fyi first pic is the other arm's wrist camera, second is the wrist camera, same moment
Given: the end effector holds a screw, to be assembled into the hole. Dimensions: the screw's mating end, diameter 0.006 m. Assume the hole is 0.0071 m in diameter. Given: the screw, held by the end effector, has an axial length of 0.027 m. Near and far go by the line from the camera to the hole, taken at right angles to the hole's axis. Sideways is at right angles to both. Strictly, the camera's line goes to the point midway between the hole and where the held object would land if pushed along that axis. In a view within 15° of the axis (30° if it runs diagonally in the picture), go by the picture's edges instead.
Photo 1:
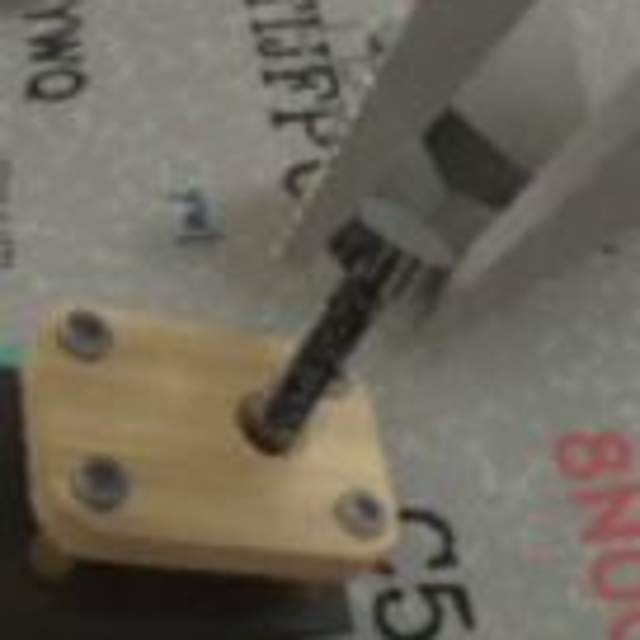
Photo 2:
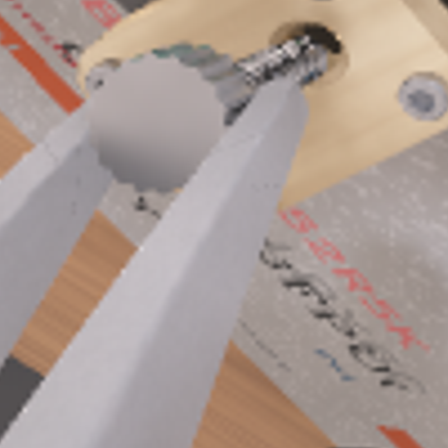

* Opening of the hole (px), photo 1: (272, 425)
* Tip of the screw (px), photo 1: (276, 420)
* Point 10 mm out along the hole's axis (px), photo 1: (312, 375)
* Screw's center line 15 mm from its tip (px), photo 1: (343, 319)
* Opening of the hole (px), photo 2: (308, 53)
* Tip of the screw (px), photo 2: (305, 58)
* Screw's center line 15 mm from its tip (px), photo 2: (231, 91)
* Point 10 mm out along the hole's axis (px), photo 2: (267, 101)
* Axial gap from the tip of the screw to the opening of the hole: 1.1 mm
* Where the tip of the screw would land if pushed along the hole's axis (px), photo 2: (309, 54)
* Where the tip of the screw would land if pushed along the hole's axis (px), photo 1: (272, 425)

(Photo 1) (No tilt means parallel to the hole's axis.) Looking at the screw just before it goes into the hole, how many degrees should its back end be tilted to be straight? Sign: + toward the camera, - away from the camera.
+19°

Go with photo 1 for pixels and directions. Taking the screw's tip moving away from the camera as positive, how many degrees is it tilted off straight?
-19°

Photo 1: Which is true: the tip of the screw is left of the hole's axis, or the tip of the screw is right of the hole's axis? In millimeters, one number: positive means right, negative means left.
0.0
